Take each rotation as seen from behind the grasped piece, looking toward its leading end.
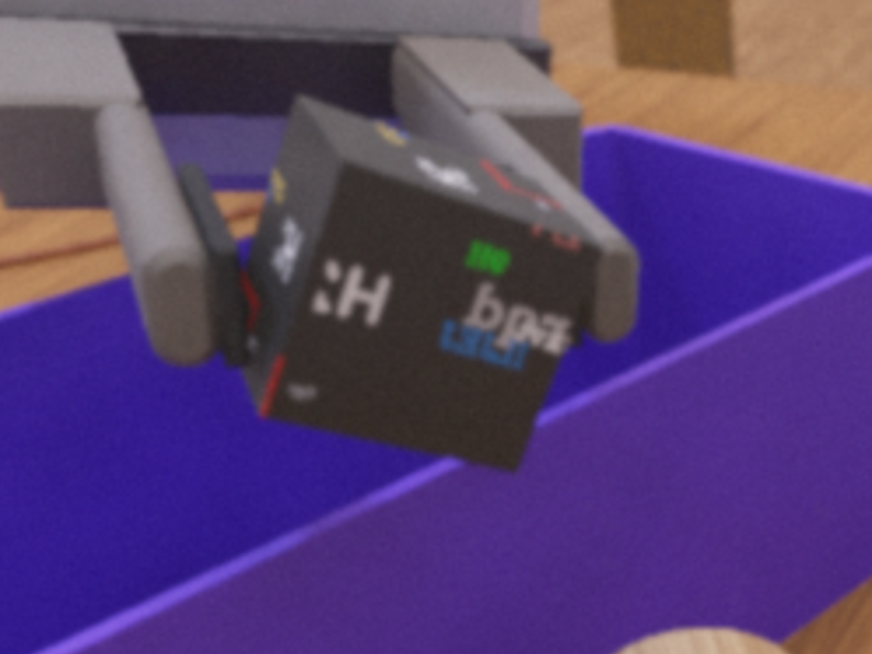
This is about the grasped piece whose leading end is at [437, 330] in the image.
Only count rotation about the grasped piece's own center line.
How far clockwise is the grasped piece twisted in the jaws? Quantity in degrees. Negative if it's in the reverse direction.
-19.7
